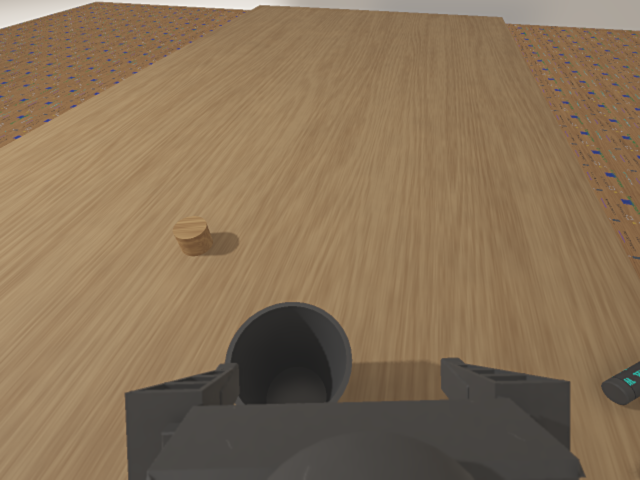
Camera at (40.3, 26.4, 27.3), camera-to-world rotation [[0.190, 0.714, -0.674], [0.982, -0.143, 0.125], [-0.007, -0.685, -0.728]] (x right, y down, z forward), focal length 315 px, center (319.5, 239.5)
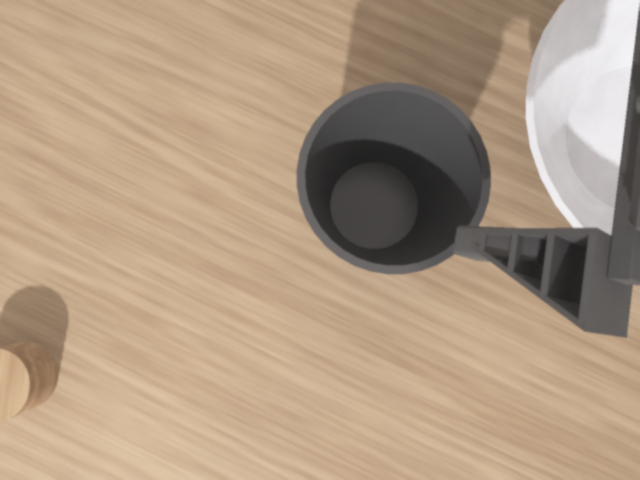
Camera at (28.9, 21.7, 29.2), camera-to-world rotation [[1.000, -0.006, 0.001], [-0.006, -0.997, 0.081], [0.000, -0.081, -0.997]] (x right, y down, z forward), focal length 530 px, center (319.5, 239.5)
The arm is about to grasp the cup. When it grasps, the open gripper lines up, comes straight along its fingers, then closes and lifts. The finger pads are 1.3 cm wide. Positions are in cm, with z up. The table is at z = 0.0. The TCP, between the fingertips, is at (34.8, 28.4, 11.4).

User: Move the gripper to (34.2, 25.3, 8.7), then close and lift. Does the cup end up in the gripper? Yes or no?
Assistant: No
